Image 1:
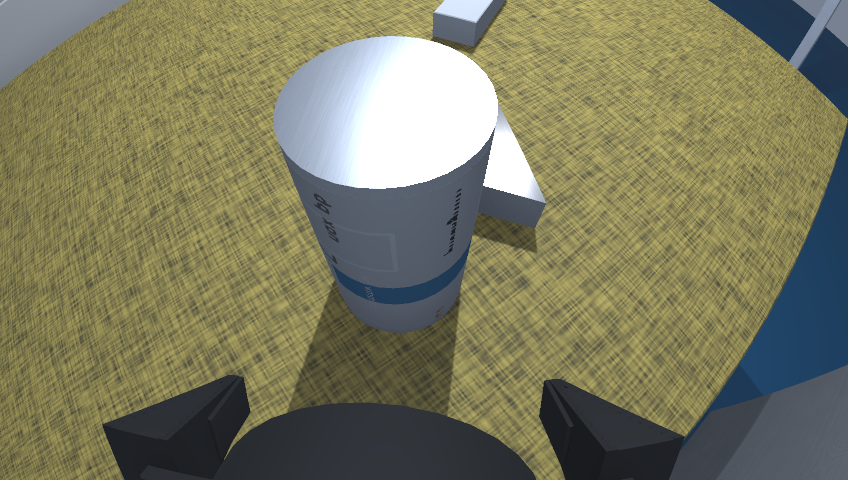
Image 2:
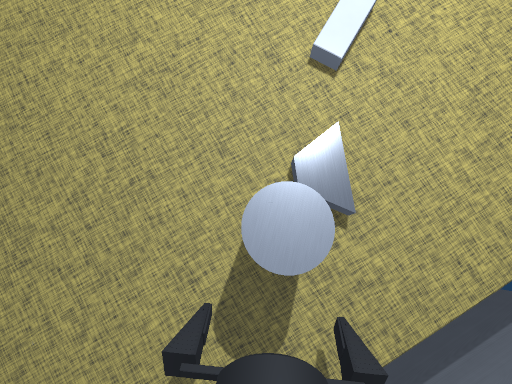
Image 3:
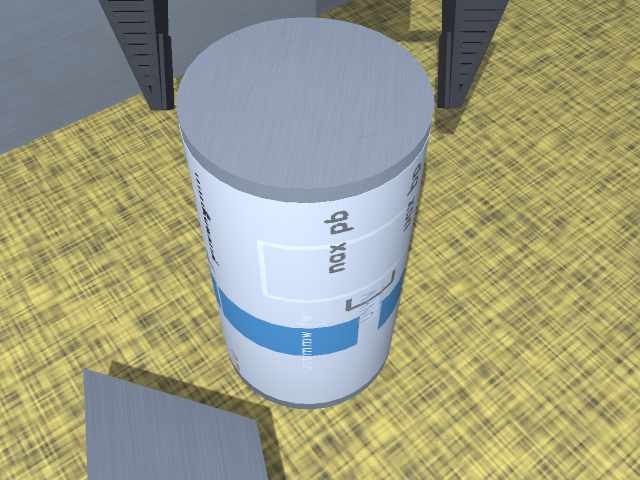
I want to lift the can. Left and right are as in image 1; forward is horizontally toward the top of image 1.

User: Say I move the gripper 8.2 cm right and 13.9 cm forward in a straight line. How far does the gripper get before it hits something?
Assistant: About 5.7 cm
